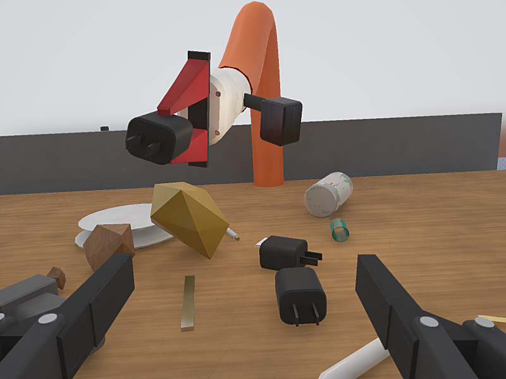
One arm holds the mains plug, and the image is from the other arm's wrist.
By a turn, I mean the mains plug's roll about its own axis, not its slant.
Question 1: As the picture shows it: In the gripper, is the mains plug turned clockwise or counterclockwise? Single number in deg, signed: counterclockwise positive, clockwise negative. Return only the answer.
-12
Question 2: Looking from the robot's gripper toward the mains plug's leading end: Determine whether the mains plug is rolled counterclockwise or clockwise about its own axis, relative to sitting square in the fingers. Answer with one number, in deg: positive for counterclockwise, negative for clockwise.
12
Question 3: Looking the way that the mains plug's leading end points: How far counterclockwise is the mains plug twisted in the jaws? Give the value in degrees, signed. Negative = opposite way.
12
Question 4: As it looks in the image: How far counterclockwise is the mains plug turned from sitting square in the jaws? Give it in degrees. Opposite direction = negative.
-12
